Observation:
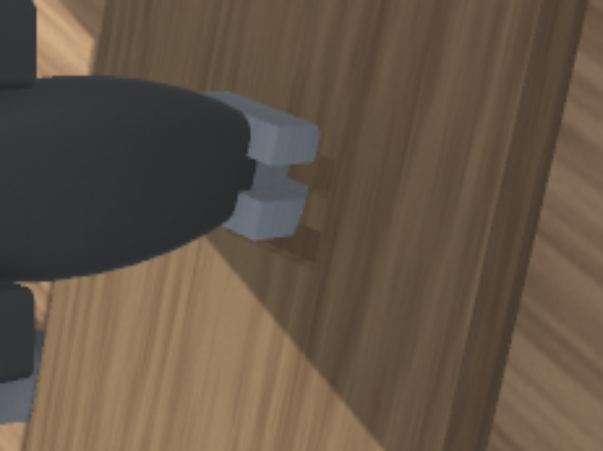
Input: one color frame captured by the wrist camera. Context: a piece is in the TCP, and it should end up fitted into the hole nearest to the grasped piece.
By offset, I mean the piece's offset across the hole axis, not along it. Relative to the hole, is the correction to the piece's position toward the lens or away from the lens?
Away from the lens
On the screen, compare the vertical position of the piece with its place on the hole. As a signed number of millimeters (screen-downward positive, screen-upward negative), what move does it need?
+4.7 mm
